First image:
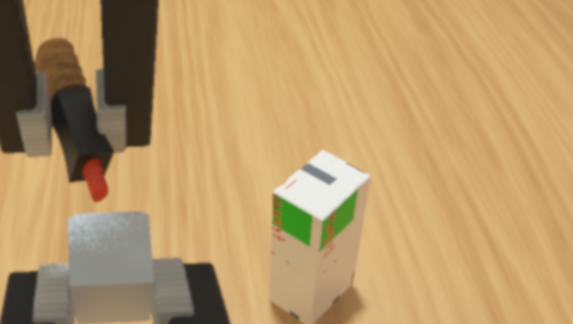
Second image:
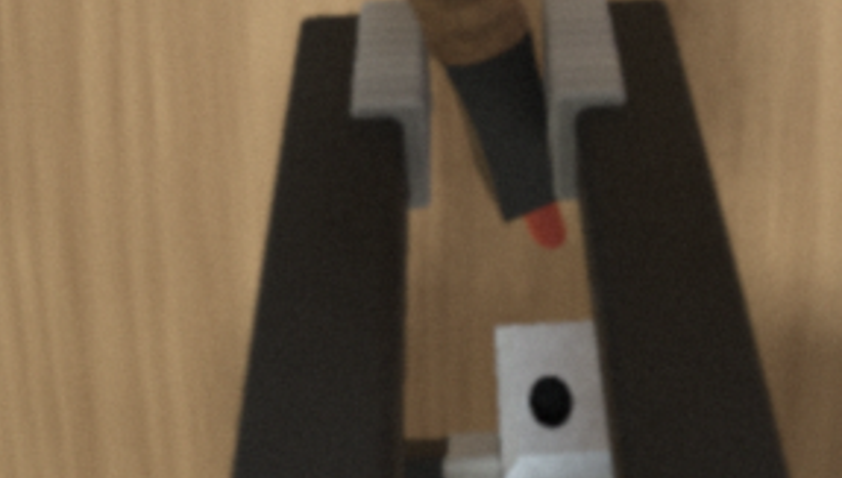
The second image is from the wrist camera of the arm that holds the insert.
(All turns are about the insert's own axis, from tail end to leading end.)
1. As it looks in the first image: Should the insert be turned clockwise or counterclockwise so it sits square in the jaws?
counterclockwise
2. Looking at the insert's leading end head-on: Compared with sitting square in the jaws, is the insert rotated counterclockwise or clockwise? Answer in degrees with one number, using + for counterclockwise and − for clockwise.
-15.1
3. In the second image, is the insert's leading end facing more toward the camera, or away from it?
away
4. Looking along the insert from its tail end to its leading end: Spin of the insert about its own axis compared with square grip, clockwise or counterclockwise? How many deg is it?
counterclockwise, 15.1°
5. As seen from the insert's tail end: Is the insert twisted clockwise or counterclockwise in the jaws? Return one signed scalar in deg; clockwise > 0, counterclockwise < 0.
-15.1
